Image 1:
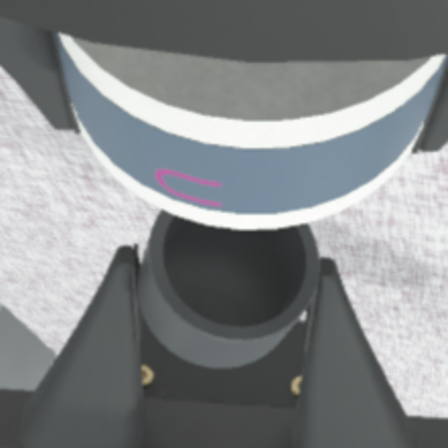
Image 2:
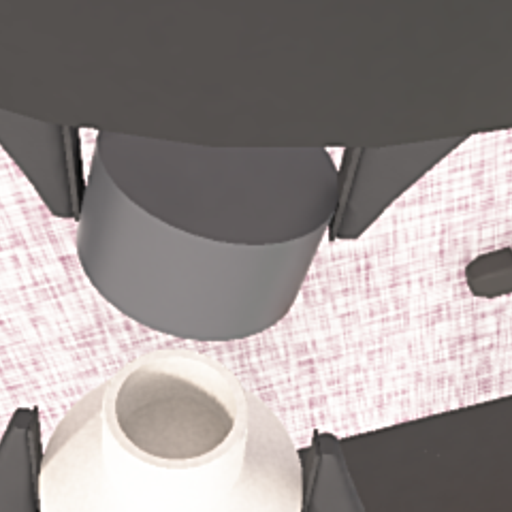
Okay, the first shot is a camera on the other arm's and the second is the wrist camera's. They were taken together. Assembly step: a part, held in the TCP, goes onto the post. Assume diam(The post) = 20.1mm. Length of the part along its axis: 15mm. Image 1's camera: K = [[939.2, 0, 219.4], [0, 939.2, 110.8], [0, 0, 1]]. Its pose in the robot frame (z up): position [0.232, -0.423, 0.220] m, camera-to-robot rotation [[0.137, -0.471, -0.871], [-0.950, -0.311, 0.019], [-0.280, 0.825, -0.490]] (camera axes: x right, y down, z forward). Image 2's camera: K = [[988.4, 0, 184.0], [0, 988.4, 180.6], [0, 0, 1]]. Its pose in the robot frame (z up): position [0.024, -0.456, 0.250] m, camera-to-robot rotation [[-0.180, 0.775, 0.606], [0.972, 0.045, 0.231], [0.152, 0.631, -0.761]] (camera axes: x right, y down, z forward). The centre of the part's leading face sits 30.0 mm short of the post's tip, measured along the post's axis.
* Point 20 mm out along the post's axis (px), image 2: (181, 310)
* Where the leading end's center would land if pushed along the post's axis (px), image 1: (240, 150)

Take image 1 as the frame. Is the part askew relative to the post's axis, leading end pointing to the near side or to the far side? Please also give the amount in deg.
3 degrees to the near side
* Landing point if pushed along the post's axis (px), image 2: (179, 406)
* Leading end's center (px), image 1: (235, 254)

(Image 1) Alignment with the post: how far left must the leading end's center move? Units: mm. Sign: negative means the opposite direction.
-0.5
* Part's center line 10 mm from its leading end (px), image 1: (223, 277)

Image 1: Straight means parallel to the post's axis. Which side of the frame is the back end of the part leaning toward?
Left

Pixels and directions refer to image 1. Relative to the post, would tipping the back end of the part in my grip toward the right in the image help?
Yes
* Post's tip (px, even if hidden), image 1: (244, 150)
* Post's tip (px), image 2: (175, 406)
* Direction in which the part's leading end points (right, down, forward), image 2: [-0.22, 0.75, 0.62]
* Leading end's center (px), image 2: (189, 254)
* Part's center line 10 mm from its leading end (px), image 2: (210, 189)
